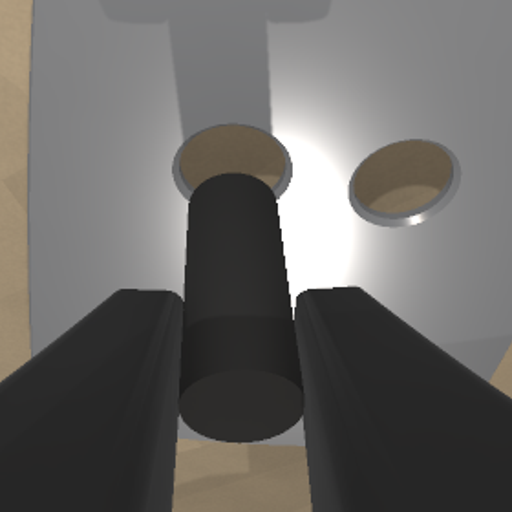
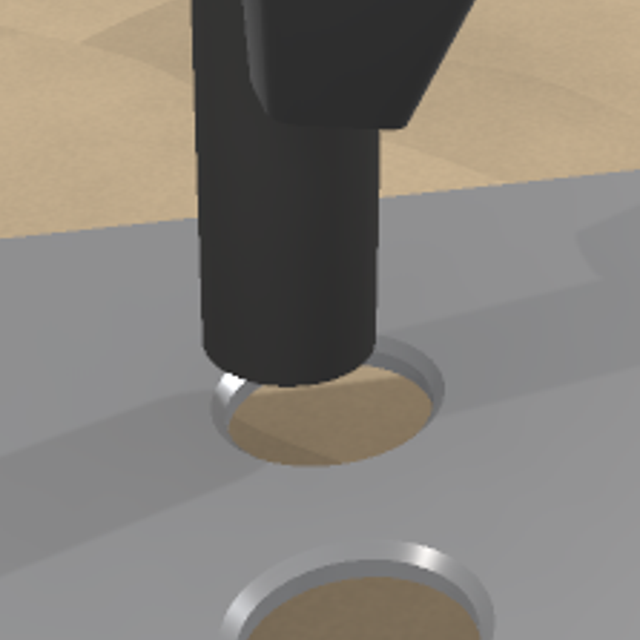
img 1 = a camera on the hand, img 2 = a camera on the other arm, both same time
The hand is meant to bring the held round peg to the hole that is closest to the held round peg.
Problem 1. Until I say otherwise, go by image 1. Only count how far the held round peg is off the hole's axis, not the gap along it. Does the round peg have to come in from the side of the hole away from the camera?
Yes
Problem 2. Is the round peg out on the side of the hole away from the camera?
Yes
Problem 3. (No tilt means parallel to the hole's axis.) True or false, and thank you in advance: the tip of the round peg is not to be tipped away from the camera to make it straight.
True
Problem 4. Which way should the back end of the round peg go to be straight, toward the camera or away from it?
Away from the camera, by 6°.
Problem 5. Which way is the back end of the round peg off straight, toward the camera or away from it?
Toward the camera, by 6°.
